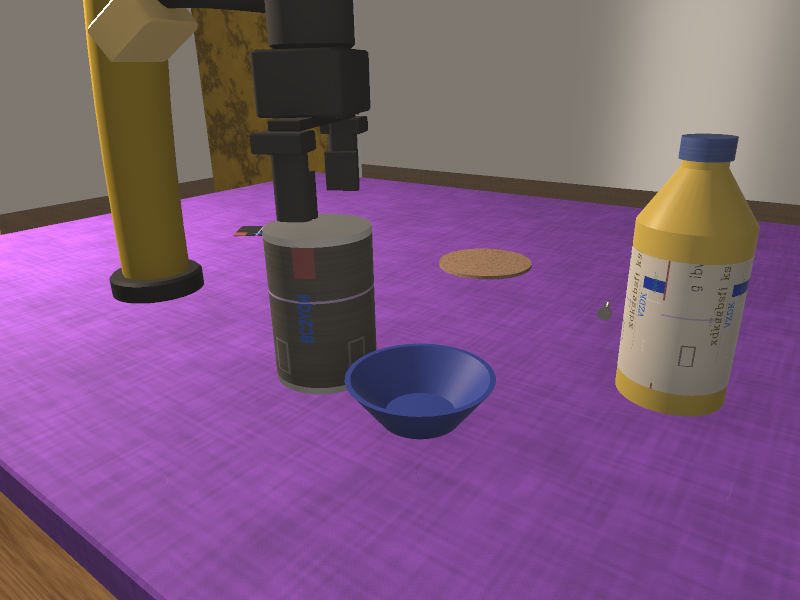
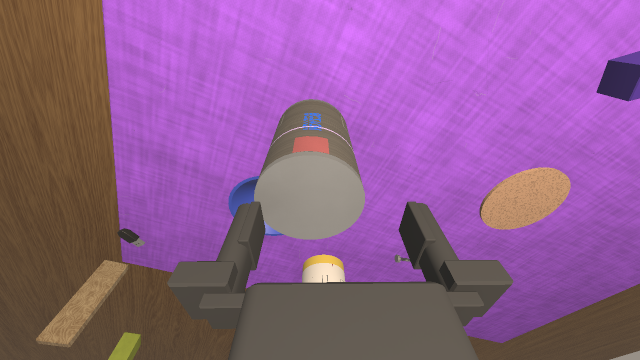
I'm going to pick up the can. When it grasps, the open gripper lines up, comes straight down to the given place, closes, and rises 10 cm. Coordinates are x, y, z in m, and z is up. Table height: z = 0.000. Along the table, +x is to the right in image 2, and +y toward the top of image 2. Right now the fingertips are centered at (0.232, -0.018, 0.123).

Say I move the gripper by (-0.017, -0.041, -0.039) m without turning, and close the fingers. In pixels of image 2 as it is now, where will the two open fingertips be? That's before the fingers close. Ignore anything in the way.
(259, 219) and (359, 218)

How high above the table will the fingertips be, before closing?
0.084 m

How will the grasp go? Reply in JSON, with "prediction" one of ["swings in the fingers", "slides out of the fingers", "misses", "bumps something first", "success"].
{"prediction": "slides out of the fingers"}
